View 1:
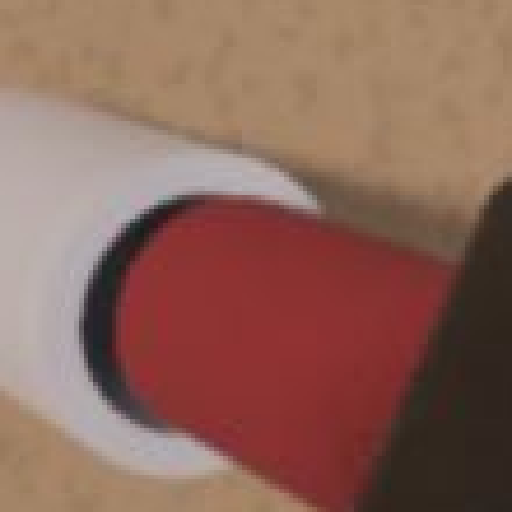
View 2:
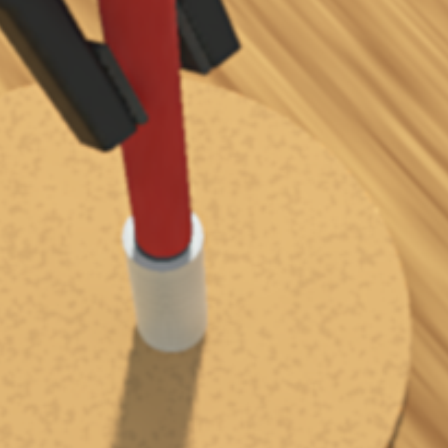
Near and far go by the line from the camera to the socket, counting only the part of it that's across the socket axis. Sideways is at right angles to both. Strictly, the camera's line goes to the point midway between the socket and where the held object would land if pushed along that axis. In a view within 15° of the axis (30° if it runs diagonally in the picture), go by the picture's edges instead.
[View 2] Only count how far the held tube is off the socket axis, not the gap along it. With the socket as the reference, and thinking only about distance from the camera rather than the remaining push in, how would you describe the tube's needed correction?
Further from the camera

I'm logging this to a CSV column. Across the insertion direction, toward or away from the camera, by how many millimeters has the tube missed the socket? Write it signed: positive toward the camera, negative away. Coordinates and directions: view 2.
0.6

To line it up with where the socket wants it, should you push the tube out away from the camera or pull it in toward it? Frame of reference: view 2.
Push out
